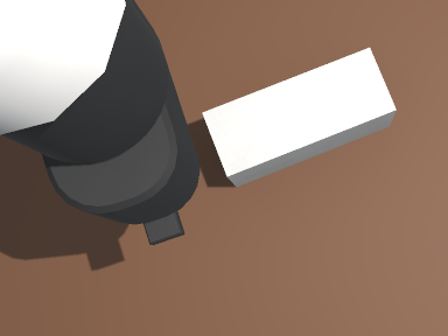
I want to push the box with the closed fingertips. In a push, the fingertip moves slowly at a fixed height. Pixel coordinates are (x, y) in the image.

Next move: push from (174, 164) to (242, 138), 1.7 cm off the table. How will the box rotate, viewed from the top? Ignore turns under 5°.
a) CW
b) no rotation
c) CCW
b
